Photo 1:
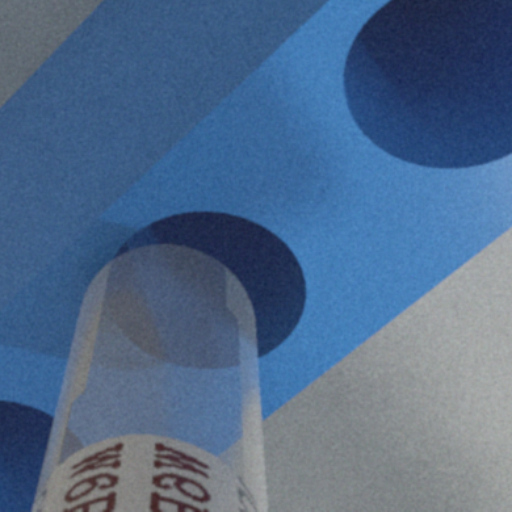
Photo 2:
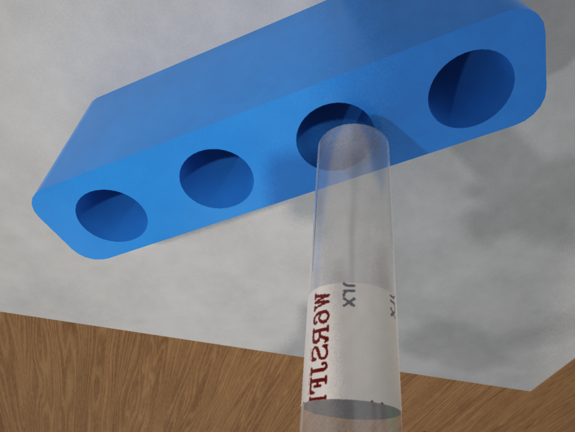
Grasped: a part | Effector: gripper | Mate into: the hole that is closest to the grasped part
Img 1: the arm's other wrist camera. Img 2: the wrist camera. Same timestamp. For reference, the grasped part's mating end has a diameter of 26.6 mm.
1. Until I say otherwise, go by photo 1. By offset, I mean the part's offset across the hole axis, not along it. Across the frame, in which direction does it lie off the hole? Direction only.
left
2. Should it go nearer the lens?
Yes
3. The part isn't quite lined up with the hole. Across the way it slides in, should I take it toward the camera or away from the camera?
toward
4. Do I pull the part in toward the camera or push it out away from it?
Pull it in toward the camera, 2.3 mm.
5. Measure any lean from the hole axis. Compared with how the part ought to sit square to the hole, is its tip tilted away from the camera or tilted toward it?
Away from the camera
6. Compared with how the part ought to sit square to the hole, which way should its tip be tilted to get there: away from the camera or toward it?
Toward it
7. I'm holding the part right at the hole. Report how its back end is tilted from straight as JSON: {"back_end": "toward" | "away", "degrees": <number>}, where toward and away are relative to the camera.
{"back_end": "toward", "degrees": 17}
